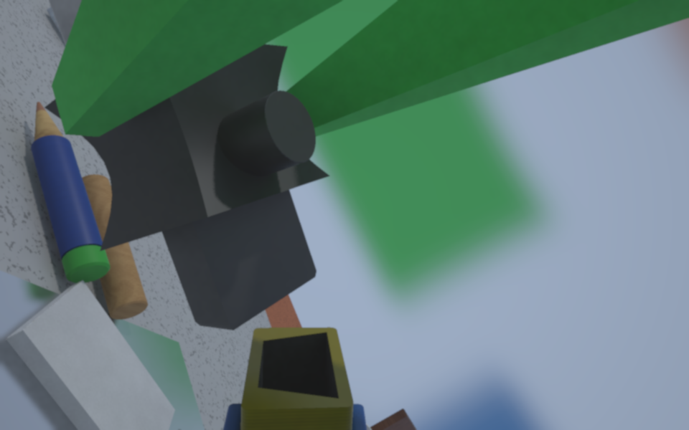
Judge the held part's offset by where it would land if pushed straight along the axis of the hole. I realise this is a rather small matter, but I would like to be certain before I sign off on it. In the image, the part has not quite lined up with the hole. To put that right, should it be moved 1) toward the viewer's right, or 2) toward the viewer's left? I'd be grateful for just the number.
1
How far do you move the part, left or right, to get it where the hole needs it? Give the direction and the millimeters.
9 mm right
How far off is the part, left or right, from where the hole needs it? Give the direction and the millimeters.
9 mm left
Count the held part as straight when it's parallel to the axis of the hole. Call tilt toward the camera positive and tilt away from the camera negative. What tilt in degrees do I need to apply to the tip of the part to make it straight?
-8°
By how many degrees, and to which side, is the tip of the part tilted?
20° to the right
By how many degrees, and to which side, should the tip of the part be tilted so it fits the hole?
20° to the left
